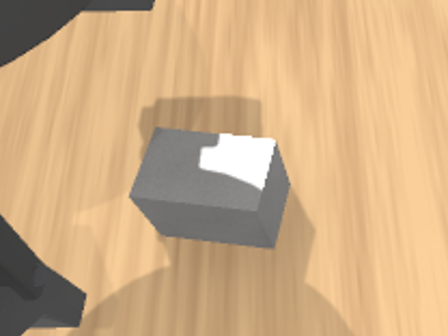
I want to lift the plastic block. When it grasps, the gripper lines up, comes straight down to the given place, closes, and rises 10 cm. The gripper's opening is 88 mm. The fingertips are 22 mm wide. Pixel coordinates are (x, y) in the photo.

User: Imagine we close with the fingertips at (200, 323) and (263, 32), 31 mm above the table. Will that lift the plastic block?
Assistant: No.
